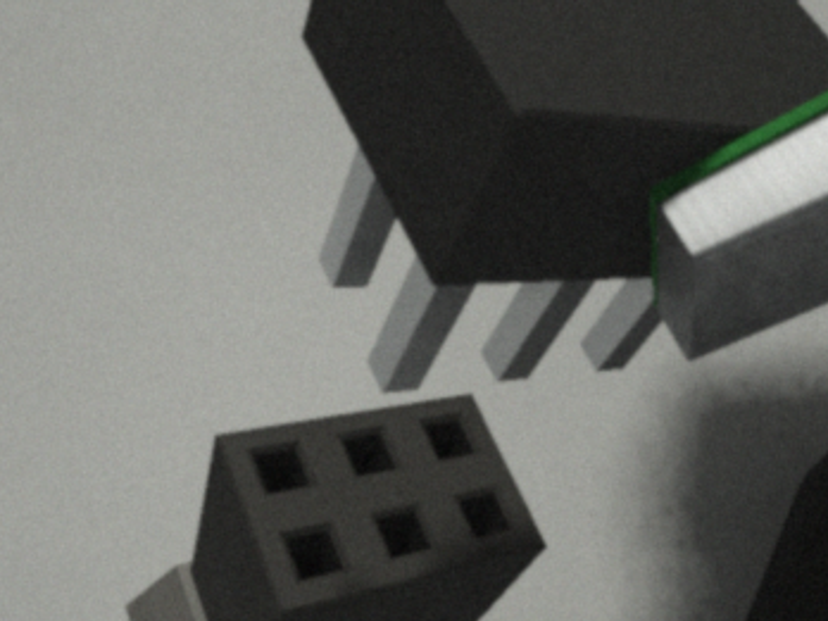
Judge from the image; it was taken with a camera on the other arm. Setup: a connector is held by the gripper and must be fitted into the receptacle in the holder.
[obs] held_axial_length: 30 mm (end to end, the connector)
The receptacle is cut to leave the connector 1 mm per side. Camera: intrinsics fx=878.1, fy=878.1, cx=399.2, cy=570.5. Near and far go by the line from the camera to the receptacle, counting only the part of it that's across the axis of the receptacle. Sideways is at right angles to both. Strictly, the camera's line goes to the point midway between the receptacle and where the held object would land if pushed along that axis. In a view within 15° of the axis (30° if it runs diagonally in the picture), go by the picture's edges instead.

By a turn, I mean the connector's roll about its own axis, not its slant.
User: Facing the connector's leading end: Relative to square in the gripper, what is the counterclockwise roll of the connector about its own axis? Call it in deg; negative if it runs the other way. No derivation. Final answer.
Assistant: 0
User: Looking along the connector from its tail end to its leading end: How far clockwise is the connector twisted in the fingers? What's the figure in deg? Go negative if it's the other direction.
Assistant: 0
